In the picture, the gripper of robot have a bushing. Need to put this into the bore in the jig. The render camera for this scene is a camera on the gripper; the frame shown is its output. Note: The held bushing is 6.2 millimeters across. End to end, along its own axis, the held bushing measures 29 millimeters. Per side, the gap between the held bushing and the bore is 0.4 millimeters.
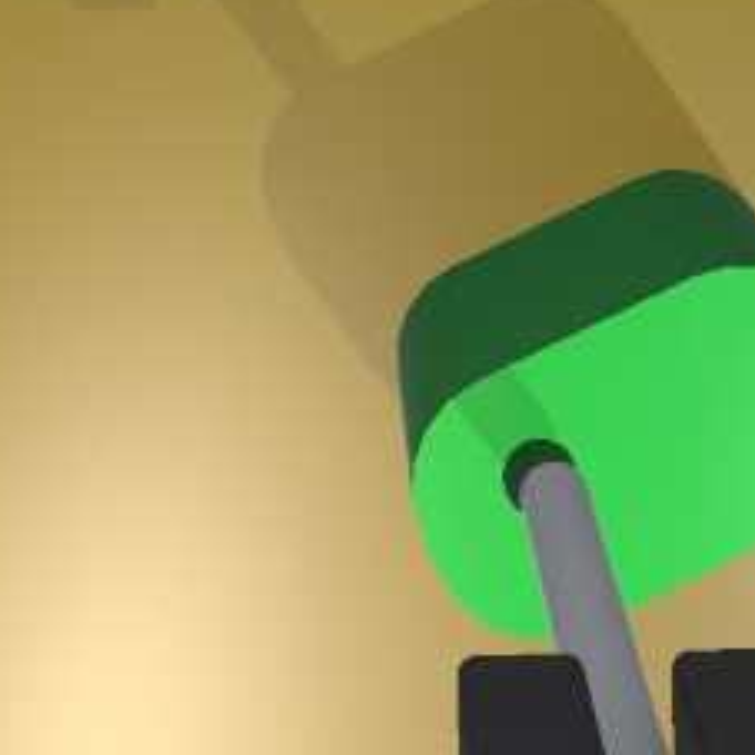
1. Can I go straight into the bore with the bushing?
Not yet. Tilt the bushing's rear end 4 degrees closer to the camera, pivoting on its leading end. Shift the bushing 0.8 mm left. Then guide it straight in.
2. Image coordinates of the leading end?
(554, 495)
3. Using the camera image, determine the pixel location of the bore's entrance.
(540, 478)
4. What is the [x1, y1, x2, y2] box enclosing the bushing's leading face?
[520, 462, 588, 529]
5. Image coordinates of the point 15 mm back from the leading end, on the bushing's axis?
(599, 663)
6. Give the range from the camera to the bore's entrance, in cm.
13.6 cm
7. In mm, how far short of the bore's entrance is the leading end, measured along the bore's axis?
2.9 mm
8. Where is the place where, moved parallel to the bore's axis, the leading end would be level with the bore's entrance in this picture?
(547, 471)
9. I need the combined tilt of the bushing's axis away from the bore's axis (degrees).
4
